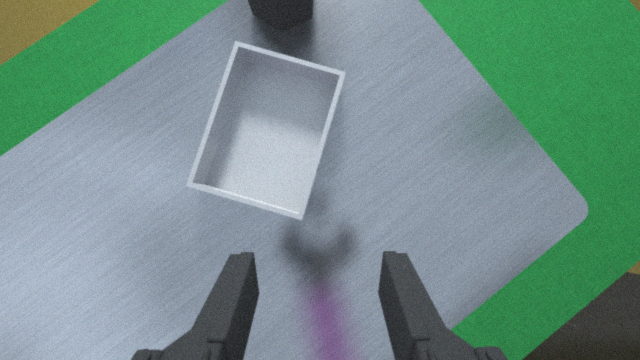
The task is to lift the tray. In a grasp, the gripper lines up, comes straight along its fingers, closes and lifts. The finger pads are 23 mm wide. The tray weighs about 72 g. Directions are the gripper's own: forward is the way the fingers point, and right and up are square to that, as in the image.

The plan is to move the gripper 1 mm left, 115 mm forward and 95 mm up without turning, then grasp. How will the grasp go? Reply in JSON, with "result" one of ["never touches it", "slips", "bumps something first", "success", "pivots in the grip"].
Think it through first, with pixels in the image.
Open fingertips: [275, 50] and [356, 50]
Their height above the table: 64 mm
Way in: clear.
Between the pads: nothing. They close 36 mm short of it.
Answer: {"result": "never touches it"}
